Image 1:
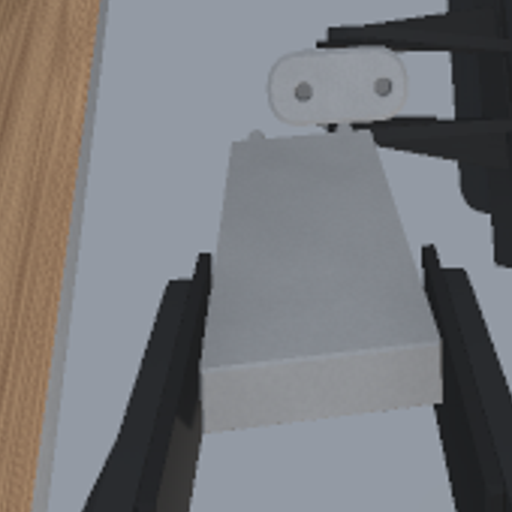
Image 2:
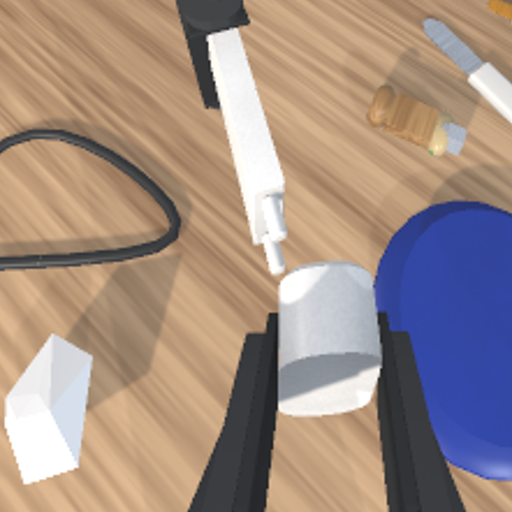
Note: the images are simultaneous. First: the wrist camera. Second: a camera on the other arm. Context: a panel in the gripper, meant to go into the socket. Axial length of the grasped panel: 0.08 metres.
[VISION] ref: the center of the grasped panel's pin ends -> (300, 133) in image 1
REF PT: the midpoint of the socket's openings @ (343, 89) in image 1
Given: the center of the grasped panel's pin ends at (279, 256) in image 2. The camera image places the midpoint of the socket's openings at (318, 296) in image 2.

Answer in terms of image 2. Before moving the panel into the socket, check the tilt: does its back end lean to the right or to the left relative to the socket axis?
Left
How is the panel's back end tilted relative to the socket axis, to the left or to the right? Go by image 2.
Left
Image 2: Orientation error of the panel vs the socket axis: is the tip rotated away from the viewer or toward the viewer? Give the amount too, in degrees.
5 degrees away
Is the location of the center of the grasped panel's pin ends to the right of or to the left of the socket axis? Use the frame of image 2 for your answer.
Left
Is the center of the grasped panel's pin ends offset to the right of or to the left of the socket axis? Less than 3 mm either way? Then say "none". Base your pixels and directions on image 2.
Left
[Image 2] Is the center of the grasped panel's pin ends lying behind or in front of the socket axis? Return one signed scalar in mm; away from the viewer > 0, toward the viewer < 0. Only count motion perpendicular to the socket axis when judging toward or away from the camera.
11.4
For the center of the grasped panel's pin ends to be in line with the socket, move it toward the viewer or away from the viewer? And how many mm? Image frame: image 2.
11.4 mm toward
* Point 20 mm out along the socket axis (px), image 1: (344, 95)
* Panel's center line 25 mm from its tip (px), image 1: (305, 183)
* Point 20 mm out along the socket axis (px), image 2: (314, 208)
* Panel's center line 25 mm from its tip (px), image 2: (255, 168)
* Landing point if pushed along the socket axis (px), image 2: (279, 319)
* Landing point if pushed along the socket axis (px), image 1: (303, 126)
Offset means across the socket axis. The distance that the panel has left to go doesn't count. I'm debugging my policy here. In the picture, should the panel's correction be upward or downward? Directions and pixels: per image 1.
Upward
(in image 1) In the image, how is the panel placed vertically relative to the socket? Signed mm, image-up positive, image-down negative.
-9.5 mm
